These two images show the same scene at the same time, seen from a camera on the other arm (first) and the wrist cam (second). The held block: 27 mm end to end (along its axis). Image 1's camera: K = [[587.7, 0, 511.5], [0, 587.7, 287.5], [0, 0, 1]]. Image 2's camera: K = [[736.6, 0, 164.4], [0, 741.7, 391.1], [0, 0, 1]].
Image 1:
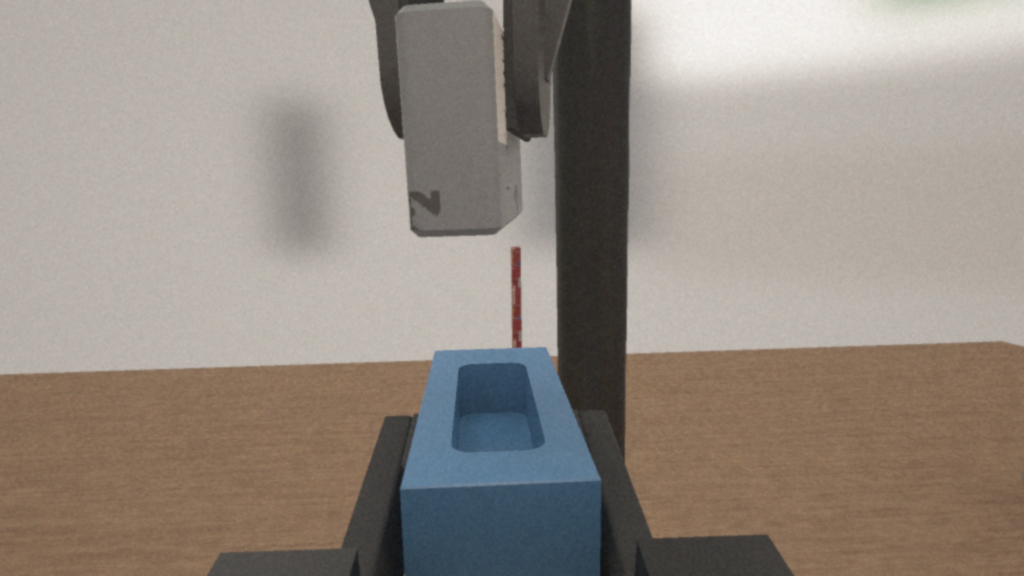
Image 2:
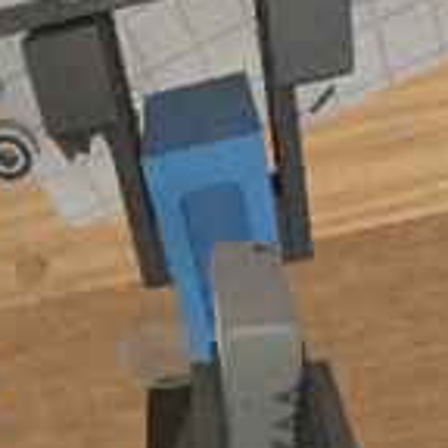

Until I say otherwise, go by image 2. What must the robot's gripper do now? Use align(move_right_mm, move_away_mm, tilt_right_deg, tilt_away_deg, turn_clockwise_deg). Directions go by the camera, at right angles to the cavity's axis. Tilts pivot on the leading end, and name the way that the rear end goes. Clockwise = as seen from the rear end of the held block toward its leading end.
align(-2.0, 4.4, -1, 0, -9)

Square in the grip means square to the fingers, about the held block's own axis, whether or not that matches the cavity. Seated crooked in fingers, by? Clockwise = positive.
-3.4°
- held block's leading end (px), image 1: (476, 224)
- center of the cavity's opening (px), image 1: (494, 398)
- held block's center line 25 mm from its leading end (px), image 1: (468, 54)
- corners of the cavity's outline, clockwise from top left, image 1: (458, 364), (524, 362), (547, 449), (449, 453)
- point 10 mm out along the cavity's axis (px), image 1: (493, 342)
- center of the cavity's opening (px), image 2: (226, 268)
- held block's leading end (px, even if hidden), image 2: (244, 329)
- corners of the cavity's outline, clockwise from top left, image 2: (177, 193), (241, 178), (269, 333), (214, 344)
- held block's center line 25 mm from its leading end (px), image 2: (261, 418)
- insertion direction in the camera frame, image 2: [0.00, -0.64, 0.77]
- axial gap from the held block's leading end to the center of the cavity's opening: 30.2 mm
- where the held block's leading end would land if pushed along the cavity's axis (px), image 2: (233, 249)
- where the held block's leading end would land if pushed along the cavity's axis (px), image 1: (481, 408)
